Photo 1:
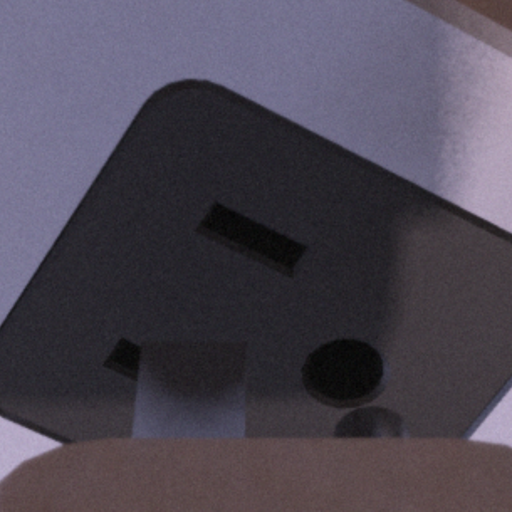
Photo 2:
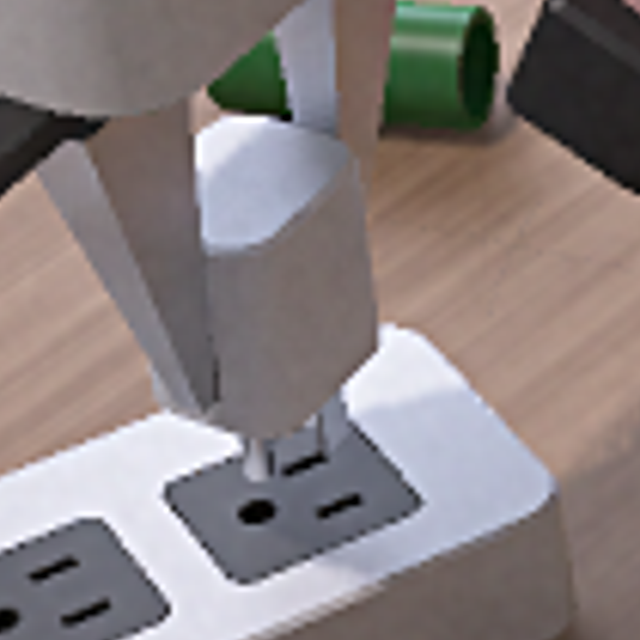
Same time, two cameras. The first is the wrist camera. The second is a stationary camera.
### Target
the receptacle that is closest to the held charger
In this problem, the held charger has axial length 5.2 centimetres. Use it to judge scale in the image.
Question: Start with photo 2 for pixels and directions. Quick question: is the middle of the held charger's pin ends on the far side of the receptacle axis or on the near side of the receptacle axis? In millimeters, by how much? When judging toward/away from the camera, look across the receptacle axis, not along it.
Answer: 0.0 mm

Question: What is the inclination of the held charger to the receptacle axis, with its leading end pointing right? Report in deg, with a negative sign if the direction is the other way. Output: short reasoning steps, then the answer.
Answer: Leading end at (281, 451)
50 mm back along its center line: (241, 189)
If it were straight, that would be at (226, 187)
The difference has a component of 14.3 px right
At about 6.94 px/mm, that's 14.3 / 6.94 = 2.1 mm
Its back end leans asin(2.1 / 50) = 2° that way, so its leading end points left
=> -2

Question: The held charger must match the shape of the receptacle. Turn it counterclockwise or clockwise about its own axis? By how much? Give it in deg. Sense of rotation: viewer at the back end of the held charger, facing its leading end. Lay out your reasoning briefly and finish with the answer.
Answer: Across its leading end, its midline runs from (243, 438) to (320, 464)
Matched to the receptacle, that would run from (261, 427) to (301, 476)
So it's rolled about 31° counterclockwise
=> Clockwise, 31°

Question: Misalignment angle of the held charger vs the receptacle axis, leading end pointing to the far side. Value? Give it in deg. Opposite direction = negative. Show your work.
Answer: Leading end at (281, 451)
50 mm back along its center line: (241, 189)
If it were straight, that would be at (226, 187)
The difference has a component of 4.0 px to the near side
At about 3.83 px/mm, that's 4.0 / 3.83 = 1.0 mm
Its back end leans asin(1.0 / 50) = 1° that way, so its leading end points to the far side
=> 1
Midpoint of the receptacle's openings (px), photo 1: (272, 339)
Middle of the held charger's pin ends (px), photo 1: (277, 431)
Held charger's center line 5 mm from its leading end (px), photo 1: (278, 485)
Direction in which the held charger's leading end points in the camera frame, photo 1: [0.00, -0.41, 0.91]
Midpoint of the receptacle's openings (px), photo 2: (291, 497)
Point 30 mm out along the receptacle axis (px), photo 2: (260, 345)
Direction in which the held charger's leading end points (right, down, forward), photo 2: [-0.01, 0.77, 0.63]
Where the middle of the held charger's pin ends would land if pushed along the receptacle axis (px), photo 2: (291, 497)
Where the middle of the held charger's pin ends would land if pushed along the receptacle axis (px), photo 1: (273, 339)

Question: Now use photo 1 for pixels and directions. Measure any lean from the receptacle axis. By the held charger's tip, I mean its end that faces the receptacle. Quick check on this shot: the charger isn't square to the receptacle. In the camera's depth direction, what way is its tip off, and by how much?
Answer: Away from the camera, 3°

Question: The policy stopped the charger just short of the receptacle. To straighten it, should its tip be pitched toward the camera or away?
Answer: Its tip should be pitched toward the camera.
